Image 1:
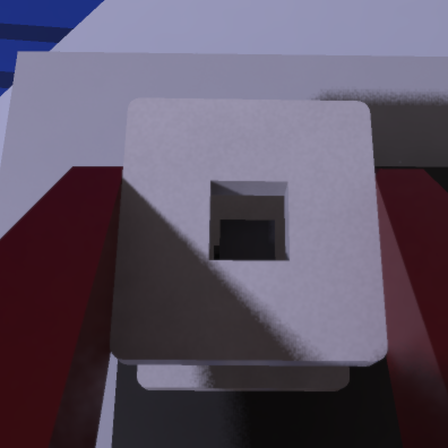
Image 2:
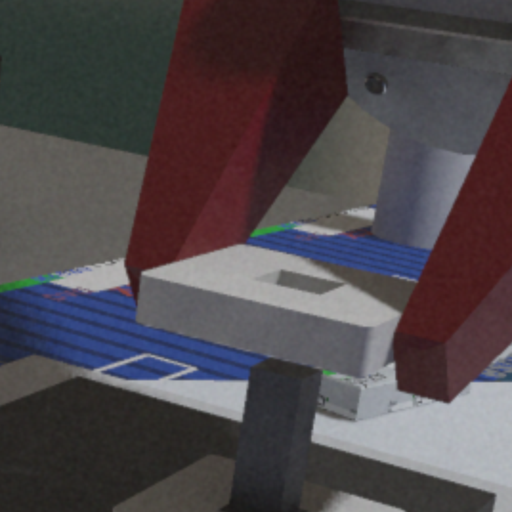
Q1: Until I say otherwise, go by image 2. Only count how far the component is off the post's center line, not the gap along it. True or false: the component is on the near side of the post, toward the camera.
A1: True

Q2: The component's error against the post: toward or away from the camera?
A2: Toward
